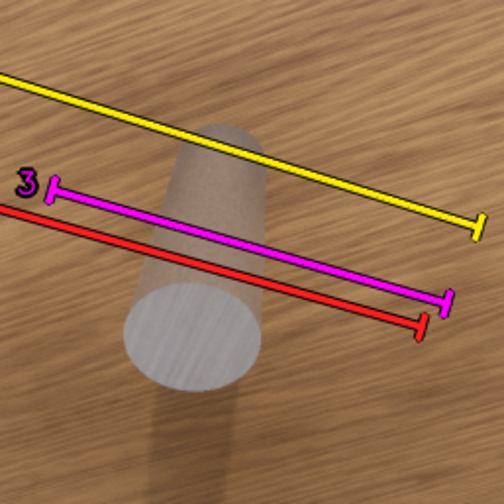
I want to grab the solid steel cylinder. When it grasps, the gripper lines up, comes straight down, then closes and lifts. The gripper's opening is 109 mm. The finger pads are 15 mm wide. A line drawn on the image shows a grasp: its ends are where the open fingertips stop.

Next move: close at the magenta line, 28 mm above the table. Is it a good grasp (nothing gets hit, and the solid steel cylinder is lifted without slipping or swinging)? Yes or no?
Yes
